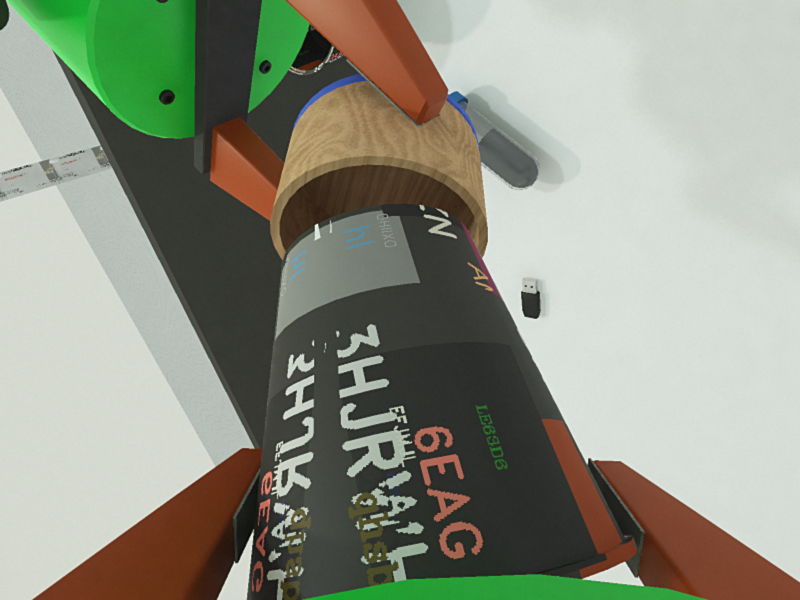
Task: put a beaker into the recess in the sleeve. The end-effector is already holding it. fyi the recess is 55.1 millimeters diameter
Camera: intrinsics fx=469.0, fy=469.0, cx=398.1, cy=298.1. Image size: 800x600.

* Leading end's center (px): x=378, y=263
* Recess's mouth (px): x=379, y=244
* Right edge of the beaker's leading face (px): x=468, y=253
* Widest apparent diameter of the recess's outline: 199 px
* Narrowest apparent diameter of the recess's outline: 134 px
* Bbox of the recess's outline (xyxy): [279, 165, 478, 299]
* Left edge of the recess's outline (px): x=280, y=236
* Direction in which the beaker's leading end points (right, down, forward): [-0.18, -0.88, 0.43]
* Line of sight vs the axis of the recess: 49°
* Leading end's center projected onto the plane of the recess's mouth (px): x=379, y=245
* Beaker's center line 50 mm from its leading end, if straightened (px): x=365, y=447

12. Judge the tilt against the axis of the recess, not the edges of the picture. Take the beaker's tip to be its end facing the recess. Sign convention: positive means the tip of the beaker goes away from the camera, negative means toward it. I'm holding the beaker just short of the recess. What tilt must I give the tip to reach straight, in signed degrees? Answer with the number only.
8

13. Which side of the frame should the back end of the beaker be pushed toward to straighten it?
Left

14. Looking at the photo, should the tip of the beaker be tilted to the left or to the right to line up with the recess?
To the right.

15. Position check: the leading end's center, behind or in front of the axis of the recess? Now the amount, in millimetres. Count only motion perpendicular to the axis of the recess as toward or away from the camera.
Behind, 0.4 mm
